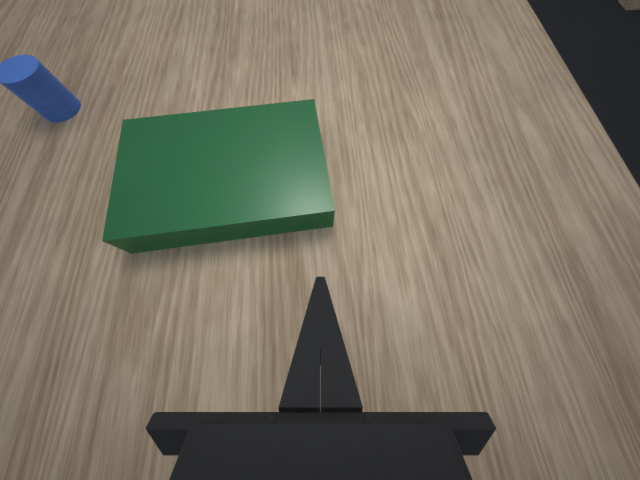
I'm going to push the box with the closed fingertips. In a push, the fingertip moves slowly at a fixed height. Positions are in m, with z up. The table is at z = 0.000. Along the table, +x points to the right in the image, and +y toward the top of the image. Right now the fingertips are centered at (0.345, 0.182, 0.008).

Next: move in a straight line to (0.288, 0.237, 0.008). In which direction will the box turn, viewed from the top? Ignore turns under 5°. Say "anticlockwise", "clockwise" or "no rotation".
no rotation
